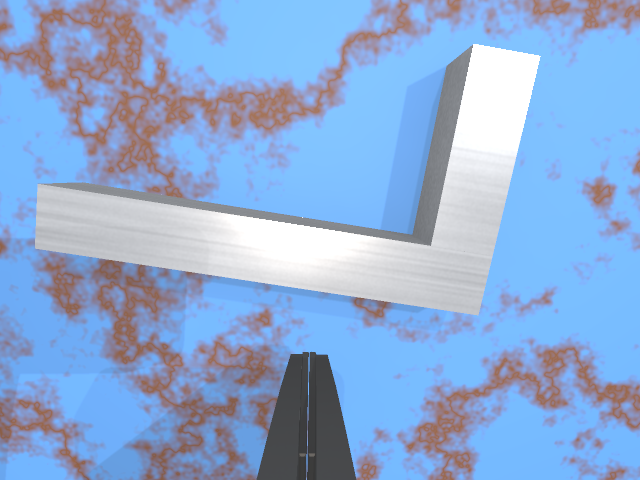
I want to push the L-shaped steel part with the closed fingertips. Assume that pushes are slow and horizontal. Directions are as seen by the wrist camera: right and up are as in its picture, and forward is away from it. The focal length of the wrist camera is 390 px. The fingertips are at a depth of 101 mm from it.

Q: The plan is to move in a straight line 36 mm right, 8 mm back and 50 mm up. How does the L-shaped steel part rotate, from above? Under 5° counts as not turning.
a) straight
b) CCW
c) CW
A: b

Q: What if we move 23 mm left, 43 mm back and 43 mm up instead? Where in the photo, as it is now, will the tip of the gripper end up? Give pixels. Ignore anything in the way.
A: (143, 183)
